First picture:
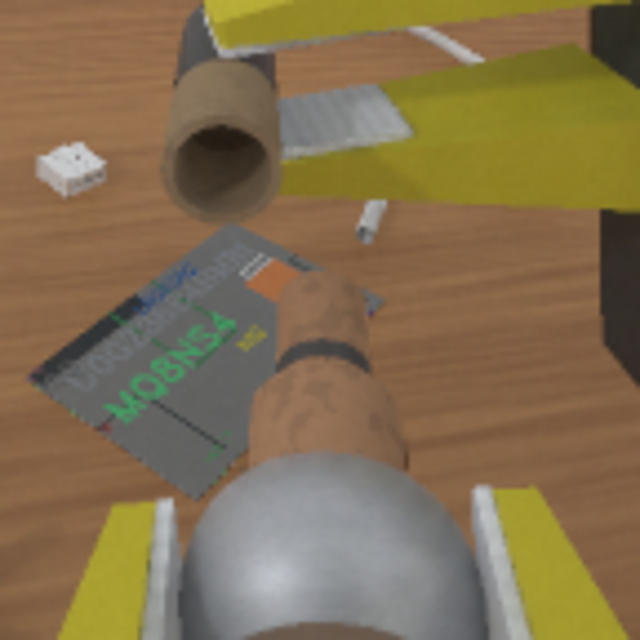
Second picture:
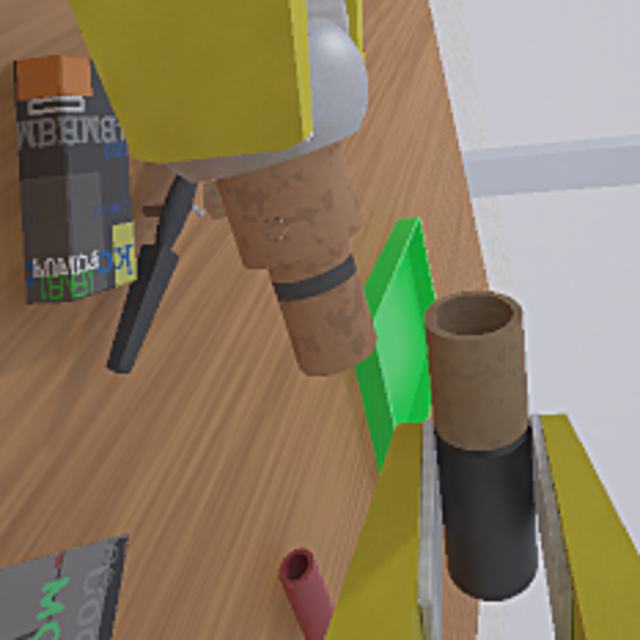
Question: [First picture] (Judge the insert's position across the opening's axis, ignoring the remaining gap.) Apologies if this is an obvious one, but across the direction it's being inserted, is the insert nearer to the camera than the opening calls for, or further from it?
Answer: further

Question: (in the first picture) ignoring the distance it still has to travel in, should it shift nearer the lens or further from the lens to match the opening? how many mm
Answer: nearer the lens, 18.7 mm

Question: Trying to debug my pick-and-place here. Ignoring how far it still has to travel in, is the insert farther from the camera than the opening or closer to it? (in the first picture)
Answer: Farther

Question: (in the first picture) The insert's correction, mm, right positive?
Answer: -12.1 mm

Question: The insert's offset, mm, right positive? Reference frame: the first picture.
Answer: 12.1 mm

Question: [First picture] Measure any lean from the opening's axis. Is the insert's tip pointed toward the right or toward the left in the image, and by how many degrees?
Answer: Toward the right, 3.2°

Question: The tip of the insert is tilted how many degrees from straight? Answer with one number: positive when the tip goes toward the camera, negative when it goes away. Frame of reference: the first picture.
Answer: +11.4°

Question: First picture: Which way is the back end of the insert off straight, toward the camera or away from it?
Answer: Away from the camera, by 11.4°.
